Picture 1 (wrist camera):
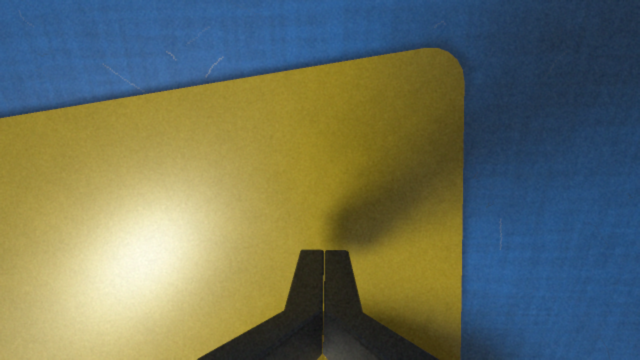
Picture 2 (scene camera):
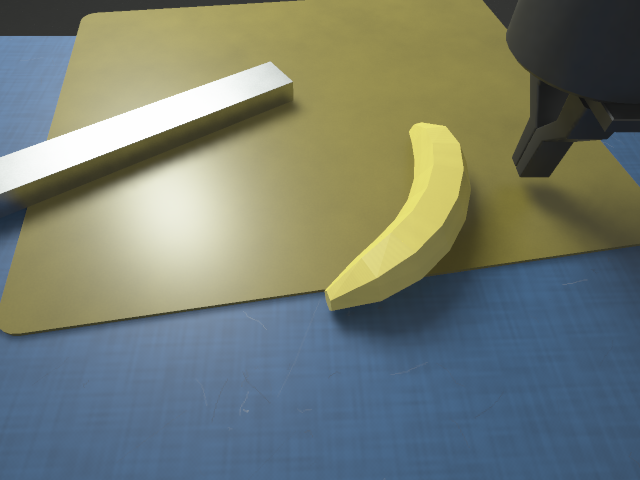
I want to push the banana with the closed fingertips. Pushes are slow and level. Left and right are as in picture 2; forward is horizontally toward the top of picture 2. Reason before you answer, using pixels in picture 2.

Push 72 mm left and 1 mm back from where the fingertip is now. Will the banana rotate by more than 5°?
Center of mass: [422, 206]
Path: [530, 166] to [395, 166]
Looking along the push, its line passes 29 mm right of the center of mass.
Pushing on the right turns it counterclockwise.
Answer: Yes
